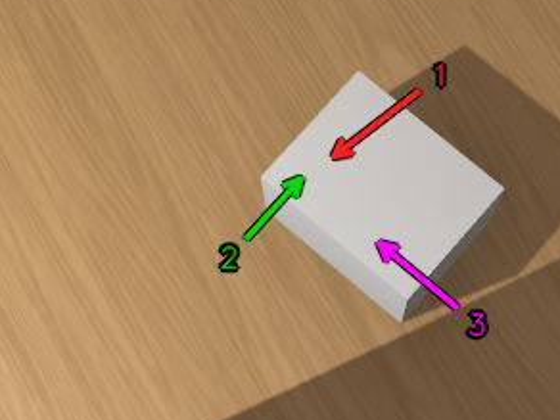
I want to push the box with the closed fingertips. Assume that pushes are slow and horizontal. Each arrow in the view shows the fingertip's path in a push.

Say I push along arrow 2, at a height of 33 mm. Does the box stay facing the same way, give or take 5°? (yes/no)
no
